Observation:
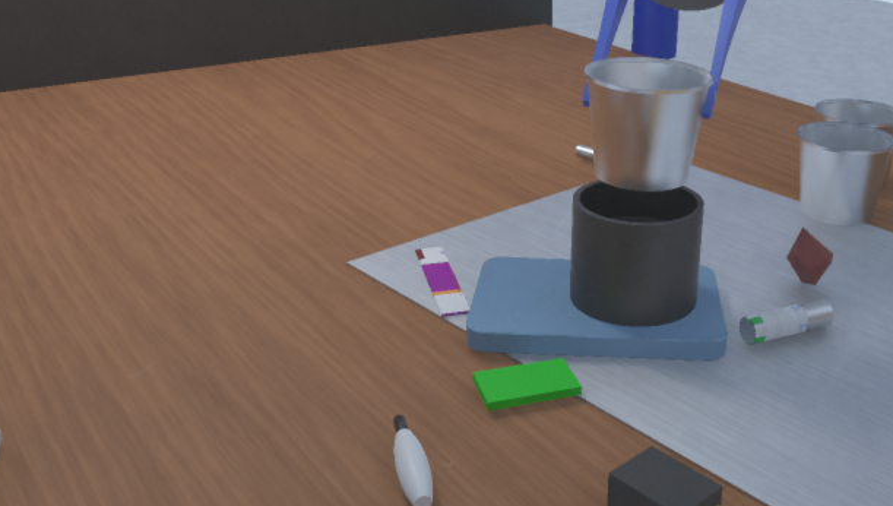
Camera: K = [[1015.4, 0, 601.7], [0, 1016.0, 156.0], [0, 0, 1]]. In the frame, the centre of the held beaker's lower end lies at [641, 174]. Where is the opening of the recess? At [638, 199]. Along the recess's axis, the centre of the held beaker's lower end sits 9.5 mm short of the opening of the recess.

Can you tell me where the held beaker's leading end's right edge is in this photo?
[688, 177]
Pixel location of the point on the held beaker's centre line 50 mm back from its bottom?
[648, 80]
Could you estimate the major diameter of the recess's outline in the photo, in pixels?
118 px
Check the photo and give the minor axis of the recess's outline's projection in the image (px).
43 px
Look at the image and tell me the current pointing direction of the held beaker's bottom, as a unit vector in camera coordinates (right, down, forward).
[-0.05, 0.94, 0.33]
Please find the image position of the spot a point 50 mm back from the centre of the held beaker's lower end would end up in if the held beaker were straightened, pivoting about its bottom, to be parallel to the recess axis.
[646, 80]
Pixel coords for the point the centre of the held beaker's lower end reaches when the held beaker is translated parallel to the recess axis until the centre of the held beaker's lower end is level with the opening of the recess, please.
[640, 191]
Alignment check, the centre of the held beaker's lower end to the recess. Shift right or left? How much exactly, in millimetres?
left, 1 mm
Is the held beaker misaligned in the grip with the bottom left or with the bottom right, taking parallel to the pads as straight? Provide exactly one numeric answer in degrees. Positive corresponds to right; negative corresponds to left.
-0.5
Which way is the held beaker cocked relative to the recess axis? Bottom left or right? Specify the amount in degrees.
left, 0.9°
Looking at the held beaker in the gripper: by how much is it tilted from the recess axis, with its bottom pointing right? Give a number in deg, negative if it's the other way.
-0.9
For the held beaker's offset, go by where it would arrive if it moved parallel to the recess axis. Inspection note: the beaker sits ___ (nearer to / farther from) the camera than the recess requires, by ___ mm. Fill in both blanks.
Farther from, 12 mm
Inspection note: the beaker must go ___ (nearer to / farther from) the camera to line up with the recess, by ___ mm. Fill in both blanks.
Nearer to, 12 mm
